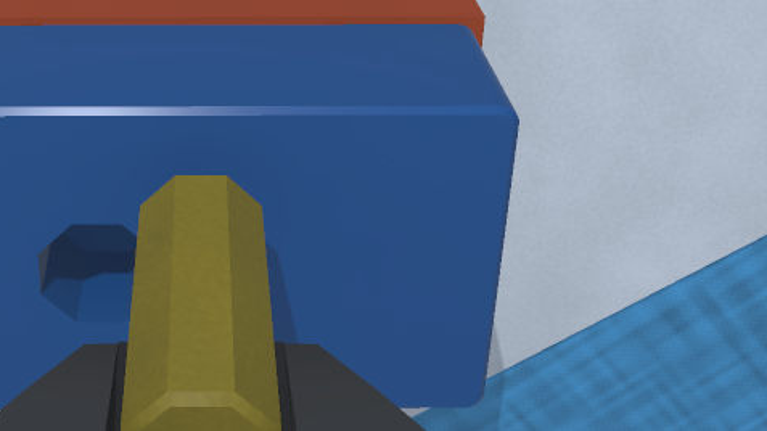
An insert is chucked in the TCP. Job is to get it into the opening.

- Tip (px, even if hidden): (200, 222)
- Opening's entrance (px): (98, 274)
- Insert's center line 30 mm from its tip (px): (200, 399)
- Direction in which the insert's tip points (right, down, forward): [0.00, -0.40, 0.92]
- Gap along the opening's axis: 8.1 mm
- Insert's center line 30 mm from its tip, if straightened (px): (202, 399)
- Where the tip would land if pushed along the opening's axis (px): (200, 186)
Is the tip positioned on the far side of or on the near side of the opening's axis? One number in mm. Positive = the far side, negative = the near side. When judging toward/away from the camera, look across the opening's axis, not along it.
-14.8
